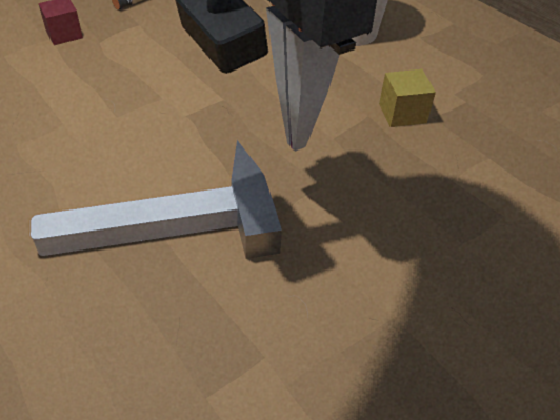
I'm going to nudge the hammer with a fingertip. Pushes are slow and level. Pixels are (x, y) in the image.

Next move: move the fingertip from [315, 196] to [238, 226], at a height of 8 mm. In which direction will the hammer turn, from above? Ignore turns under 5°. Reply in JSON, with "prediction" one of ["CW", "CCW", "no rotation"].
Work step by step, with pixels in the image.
In the image, it goes mostly left.
The center of mass is at [241, 205]. Projected to the push's height, it's at [242, 210].
The push's line passes below the center of mass.
Pushing left, below the center of mass, turns it clockwise.
Answer: {"prediction": "CW"}
